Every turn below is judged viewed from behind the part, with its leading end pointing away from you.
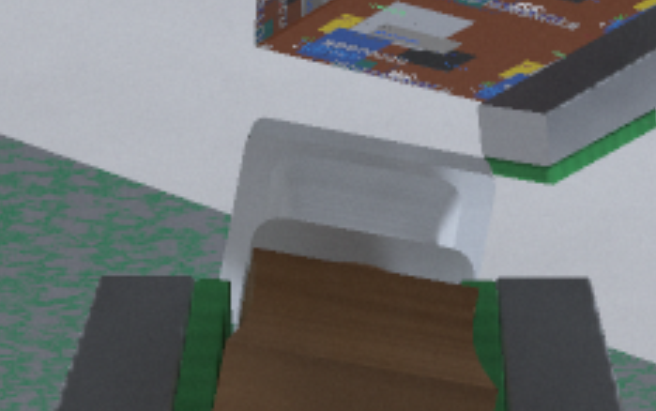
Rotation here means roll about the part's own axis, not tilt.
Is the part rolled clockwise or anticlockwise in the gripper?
Clockwise
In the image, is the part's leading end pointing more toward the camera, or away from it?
Away
